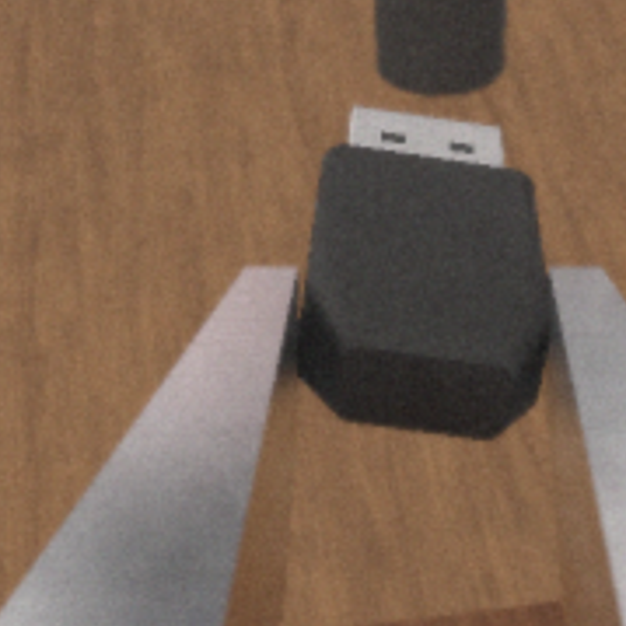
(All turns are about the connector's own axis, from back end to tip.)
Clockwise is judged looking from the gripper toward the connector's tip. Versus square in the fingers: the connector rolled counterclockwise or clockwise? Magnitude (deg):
clockwise, 9 degrees

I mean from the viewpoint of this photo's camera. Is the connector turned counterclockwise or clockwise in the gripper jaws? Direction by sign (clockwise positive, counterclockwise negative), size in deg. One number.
9

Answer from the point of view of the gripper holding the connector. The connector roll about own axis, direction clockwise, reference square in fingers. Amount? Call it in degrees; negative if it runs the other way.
9

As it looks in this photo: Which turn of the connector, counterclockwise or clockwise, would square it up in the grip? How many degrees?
counterclockwise, 9 degrees
